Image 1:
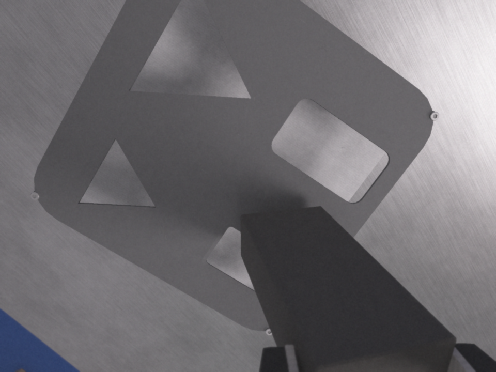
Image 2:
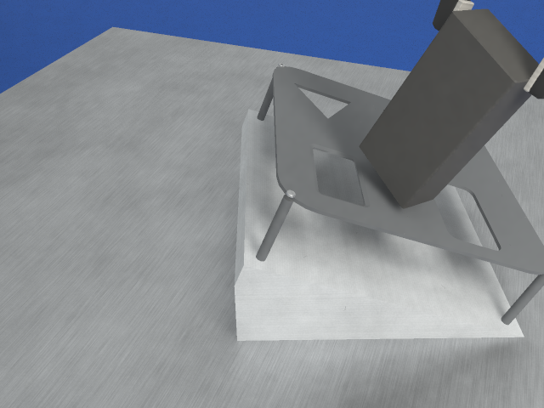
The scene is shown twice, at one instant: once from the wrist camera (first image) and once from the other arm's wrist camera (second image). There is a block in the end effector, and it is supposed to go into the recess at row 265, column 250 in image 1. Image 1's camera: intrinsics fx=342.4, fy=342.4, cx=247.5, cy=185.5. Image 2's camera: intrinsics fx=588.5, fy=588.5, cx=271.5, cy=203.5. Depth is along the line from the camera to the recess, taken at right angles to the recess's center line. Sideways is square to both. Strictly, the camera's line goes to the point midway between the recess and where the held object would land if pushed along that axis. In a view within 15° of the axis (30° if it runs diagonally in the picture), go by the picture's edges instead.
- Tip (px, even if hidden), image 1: [281, 230]
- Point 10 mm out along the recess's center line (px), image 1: [251, 274]
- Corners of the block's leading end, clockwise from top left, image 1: [241, 215], [320, 206], [317, 245], [241, 255]
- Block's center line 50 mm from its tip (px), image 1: [328, 302]
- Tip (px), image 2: [395, 172]
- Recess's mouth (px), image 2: [338, 173]
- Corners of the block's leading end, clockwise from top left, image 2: [359, 146], [389, 140], [432, 199], [402, 208]
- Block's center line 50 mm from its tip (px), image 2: [454, 100]
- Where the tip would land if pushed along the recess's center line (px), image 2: [386, 188]
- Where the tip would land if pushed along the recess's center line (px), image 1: [279, 224]
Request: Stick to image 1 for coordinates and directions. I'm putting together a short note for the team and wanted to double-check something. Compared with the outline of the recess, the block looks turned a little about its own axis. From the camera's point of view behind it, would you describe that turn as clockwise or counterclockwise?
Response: Counterclockwise
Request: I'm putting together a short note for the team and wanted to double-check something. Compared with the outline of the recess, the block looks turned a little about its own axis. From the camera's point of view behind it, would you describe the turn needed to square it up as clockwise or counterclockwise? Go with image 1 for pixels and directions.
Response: Clockwise
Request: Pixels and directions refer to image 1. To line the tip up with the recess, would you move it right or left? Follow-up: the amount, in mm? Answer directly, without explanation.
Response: Left, 17 mm
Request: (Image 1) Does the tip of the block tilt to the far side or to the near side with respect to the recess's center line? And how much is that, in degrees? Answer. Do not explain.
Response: Near side, 10.3 degrees
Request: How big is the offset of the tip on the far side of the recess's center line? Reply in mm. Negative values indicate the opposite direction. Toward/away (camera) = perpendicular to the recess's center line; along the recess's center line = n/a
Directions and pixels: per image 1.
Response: -20
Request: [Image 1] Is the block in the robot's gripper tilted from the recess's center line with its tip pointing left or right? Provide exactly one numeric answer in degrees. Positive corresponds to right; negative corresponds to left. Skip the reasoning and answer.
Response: -11.5
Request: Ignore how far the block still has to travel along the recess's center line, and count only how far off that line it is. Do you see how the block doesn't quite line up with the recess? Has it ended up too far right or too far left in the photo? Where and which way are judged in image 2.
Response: It's ended up too far right.
